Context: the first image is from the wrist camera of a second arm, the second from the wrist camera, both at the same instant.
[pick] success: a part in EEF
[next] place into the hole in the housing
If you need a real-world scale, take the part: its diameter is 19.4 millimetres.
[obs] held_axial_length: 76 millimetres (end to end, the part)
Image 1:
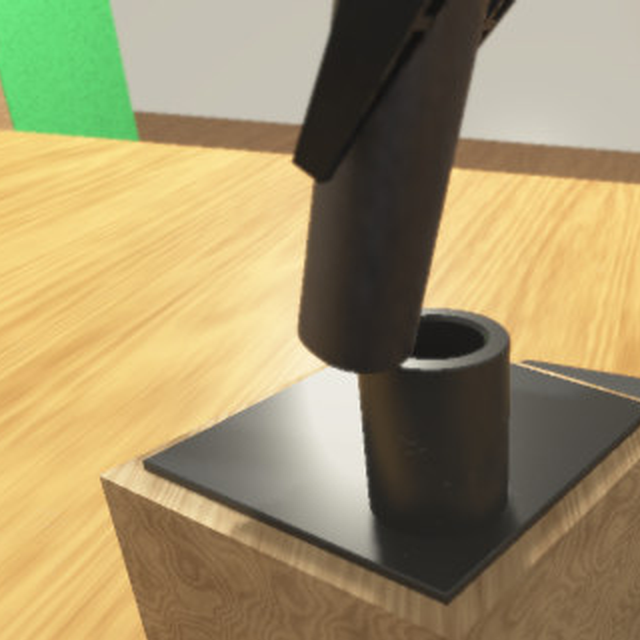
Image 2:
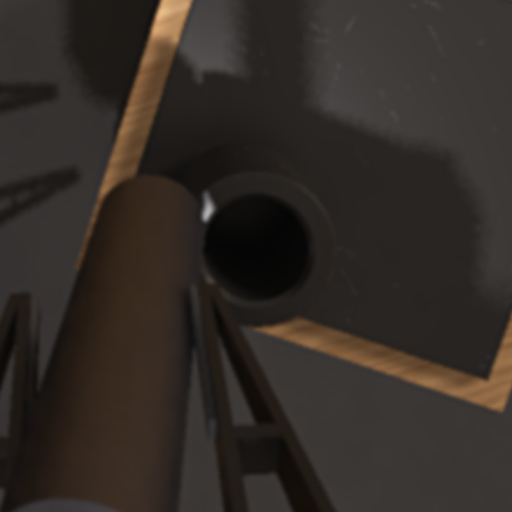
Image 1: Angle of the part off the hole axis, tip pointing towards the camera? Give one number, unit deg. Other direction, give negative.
-10
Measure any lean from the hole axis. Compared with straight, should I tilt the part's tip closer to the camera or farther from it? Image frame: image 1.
Closer to the camera.
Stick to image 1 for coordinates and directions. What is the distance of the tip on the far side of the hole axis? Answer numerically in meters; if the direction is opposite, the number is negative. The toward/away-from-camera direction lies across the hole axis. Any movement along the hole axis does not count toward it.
-0.015
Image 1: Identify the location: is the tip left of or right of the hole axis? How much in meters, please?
Left, 0.014 m
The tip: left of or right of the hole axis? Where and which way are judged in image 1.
Left
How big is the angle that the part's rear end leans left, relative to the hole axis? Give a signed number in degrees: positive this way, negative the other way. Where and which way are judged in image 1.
-12
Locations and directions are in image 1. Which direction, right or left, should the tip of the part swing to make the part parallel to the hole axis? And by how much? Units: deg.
Right, 12°
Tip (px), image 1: [354, 347]
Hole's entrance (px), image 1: [433, 336]
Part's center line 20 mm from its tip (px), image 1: [371, 241]
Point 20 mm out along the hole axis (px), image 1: [429, 232]
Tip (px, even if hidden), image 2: [151, 218]
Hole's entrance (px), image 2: [256, 250]
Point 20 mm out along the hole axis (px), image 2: [267, 284]
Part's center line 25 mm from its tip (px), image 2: [135, 297]
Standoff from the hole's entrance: 0.005 m
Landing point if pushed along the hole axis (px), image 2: [152, 212]
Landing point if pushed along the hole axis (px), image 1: [357, 373]
